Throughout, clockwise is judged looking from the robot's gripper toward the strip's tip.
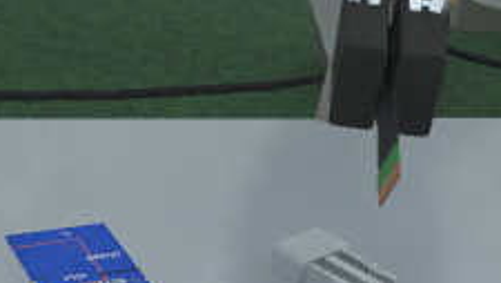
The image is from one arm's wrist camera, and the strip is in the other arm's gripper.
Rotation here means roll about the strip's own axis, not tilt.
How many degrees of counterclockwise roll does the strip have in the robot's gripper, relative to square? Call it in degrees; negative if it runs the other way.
16
